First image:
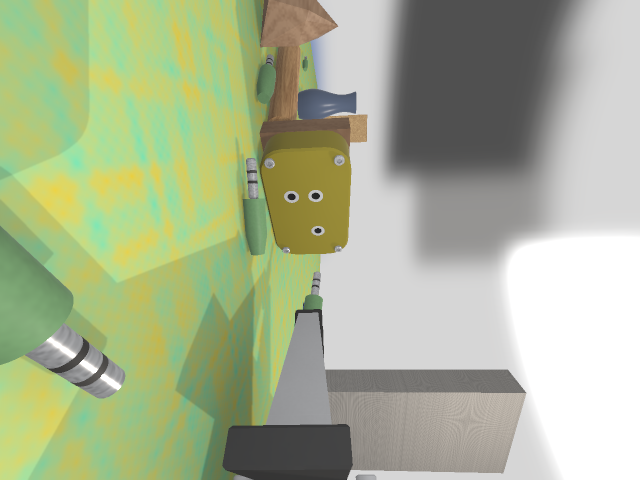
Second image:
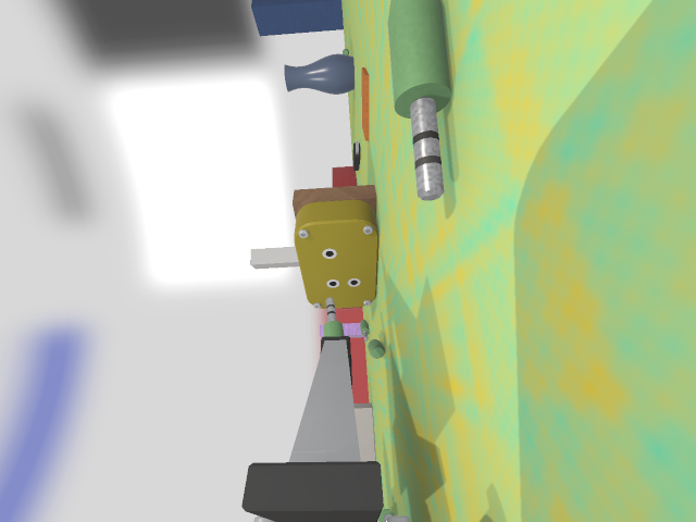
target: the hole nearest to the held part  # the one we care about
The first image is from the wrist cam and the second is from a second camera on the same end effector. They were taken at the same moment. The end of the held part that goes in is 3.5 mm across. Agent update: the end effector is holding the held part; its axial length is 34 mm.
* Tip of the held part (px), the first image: (317, 273)
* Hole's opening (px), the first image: (317, 230)
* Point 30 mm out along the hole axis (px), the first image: (317, 276)
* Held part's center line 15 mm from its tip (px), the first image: (313, 301)
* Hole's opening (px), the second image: (329, 253)
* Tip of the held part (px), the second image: (329, 299)
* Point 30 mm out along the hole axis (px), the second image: (329, 302)
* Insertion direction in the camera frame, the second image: [-0.02, -0.73, 0.69]
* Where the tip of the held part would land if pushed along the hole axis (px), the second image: (329, 253)
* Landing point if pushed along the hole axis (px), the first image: (317, 230)

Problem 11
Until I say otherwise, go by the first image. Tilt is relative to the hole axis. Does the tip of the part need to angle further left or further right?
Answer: Further left

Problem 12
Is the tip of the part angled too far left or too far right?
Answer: Too far right

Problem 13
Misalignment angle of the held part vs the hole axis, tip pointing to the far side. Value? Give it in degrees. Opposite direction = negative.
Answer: -1.4

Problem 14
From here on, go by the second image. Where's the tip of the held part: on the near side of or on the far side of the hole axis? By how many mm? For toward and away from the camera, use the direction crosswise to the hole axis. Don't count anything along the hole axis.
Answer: 0.0 mm
